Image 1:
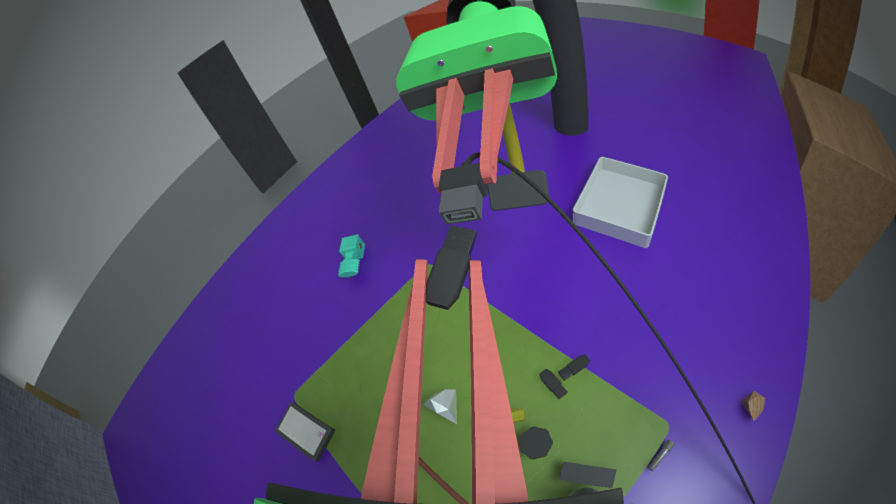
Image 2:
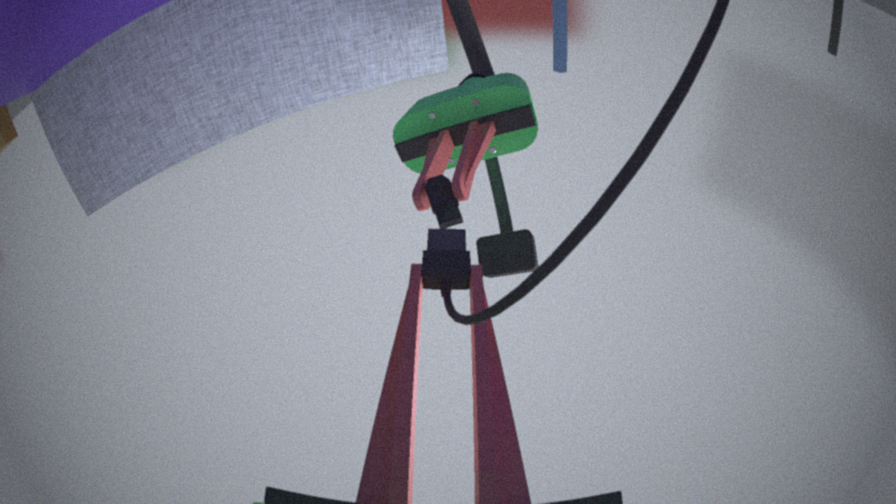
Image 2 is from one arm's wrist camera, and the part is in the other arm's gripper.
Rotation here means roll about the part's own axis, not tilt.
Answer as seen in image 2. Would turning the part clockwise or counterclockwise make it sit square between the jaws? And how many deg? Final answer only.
counterclockwise, 11.6°
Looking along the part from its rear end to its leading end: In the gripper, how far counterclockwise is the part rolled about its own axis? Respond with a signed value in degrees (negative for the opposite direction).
11.6
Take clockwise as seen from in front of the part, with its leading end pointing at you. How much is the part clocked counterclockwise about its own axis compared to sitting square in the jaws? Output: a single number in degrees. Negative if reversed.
-11.6
